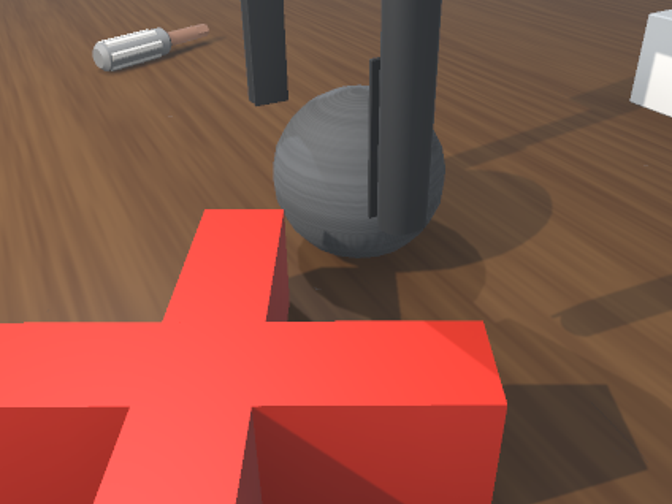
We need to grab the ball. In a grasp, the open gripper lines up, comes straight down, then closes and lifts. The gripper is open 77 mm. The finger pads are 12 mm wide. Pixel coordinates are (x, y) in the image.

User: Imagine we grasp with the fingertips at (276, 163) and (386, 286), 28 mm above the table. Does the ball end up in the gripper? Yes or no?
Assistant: No
